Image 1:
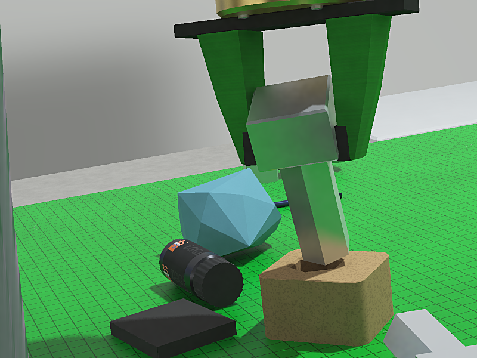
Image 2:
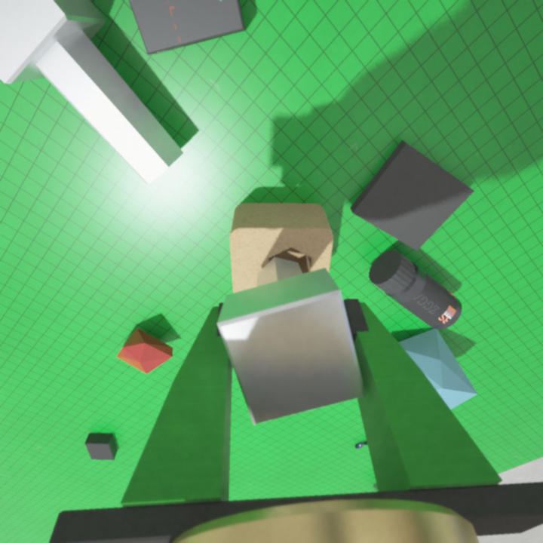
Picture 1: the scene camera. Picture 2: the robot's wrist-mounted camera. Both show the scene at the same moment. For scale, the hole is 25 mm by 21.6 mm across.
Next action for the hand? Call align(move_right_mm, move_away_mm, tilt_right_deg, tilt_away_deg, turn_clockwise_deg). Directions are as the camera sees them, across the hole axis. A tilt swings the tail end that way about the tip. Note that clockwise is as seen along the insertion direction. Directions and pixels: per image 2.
align(5.2, -1.7, -2, 19, 16)
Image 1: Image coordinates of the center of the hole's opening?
(316, 262)
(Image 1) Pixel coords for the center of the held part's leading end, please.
(326, 249)
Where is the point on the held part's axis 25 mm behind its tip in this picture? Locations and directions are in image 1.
(315, 204)
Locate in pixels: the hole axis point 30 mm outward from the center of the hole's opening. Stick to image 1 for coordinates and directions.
(310, 200)
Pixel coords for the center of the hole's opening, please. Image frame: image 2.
(290, 269)
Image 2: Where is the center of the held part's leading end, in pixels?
(280, 279)
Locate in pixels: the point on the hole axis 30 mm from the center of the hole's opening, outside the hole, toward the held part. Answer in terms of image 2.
(294, 307)
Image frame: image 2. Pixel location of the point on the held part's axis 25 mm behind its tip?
(283, 296)
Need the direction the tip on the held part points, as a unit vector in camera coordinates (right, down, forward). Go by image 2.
[-0.02, -0.27, 0.96]
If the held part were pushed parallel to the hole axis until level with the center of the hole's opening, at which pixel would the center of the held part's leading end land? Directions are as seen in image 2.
(280, 272)
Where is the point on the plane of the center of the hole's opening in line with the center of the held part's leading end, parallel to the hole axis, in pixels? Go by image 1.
(327, 261)
